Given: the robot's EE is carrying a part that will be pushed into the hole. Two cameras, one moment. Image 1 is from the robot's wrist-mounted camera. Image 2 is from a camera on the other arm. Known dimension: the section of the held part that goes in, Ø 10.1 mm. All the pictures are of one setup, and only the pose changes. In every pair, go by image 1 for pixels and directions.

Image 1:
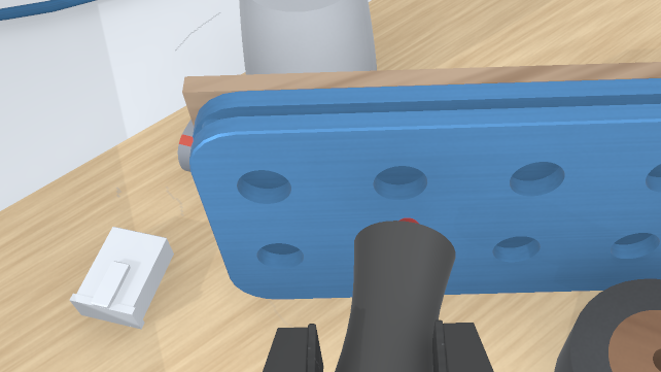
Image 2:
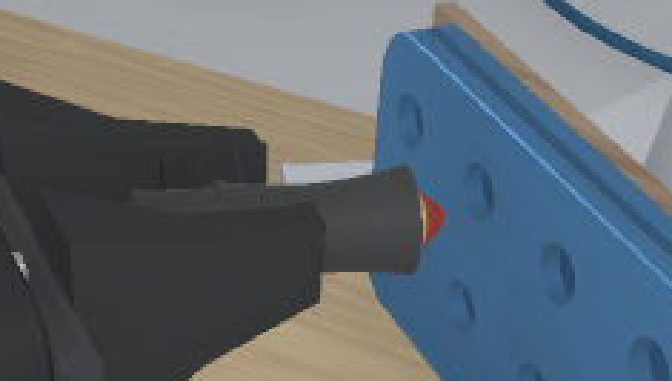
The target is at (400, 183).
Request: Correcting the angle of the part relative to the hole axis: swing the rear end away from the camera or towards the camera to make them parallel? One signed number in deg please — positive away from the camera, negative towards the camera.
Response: 0.9
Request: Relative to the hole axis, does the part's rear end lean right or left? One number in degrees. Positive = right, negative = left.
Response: -10.3
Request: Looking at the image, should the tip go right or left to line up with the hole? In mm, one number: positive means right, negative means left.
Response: -1.2
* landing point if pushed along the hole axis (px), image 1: (406, 191)
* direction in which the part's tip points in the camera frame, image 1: [0.16, -0.84, 0.51]

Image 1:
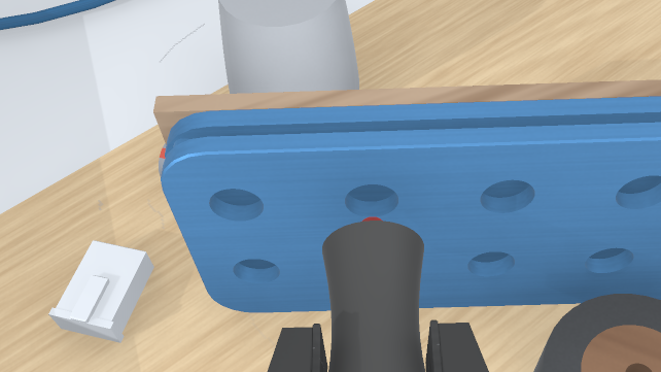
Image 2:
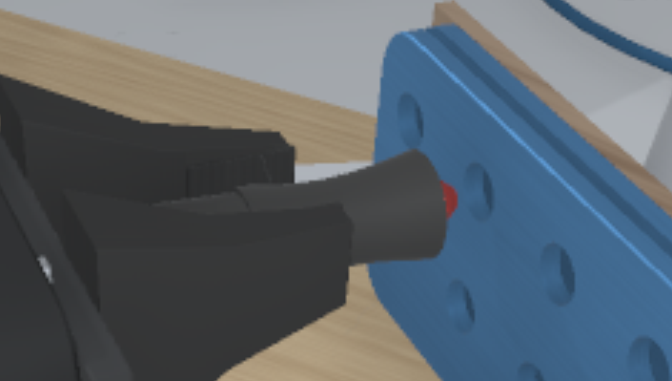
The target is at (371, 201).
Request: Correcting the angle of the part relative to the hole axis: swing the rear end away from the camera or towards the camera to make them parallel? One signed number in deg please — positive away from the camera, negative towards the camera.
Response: 0.0
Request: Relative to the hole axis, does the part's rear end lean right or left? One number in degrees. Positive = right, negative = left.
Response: 0.0
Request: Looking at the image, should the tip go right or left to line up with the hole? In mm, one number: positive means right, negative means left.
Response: 0.0
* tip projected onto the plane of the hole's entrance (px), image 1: (371, 201)
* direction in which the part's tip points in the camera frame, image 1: [-0.02, -0.86, 0.52]

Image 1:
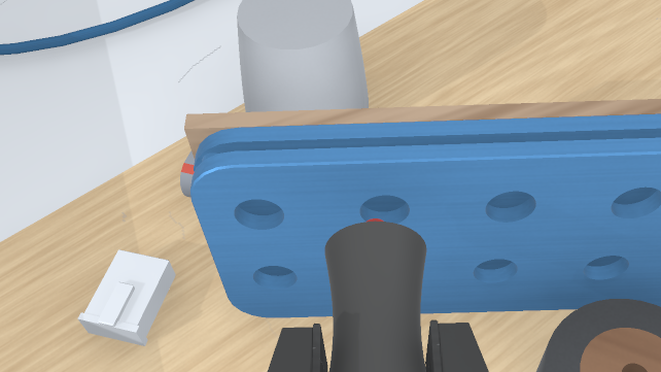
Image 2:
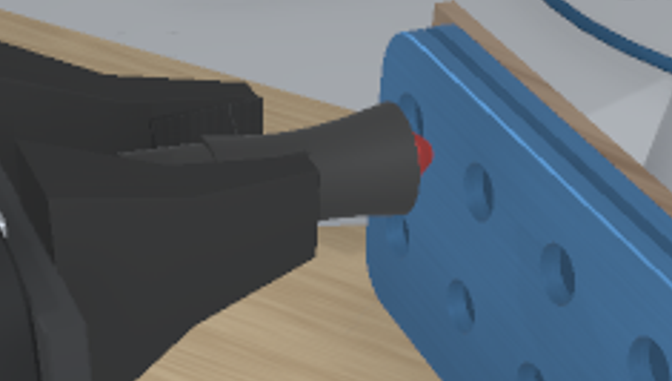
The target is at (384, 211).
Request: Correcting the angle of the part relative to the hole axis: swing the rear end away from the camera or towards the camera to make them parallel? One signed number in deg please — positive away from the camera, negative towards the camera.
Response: -0.2
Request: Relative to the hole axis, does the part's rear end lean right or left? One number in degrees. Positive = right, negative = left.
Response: -0.7
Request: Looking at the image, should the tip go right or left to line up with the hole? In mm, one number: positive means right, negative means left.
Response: 2.1
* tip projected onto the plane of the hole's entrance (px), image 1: (373, 184)
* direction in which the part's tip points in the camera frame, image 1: [-0.01, -0.84, 0.54]
